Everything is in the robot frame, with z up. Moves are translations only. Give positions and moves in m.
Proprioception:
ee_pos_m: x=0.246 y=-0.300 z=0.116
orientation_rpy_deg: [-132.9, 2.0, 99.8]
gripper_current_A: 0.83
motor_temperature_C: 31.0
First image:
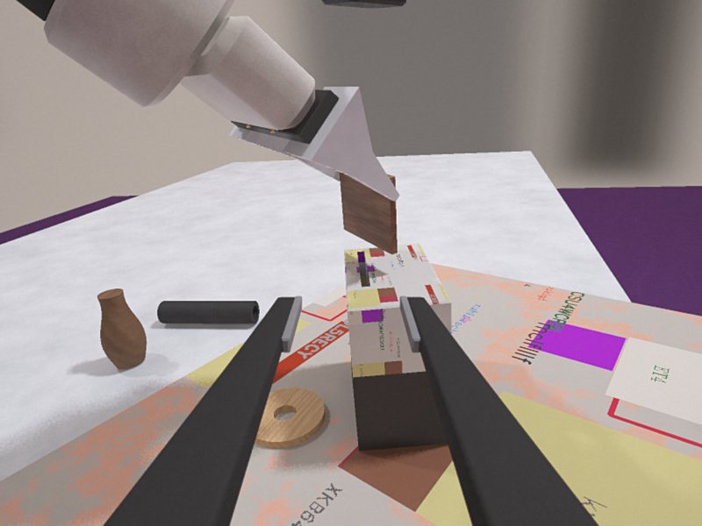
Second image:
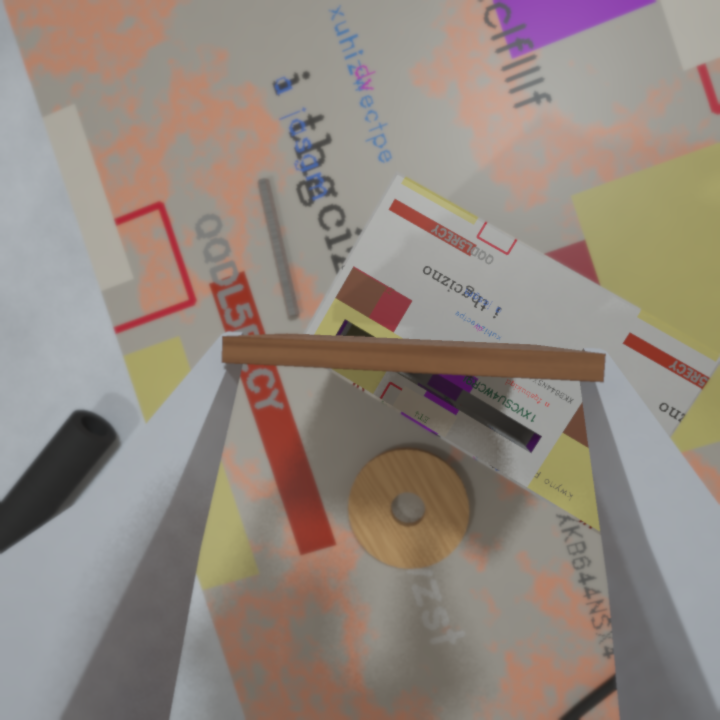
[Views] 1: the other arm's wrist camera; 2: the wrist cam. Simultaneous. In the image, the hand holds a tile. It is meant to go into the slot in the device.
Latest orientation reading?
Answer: [-132.9, 2.0, 99.8]
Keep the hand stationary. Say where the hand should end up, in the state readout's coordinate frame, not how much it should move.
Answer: x=0.246 y=-0.300 z=0.116
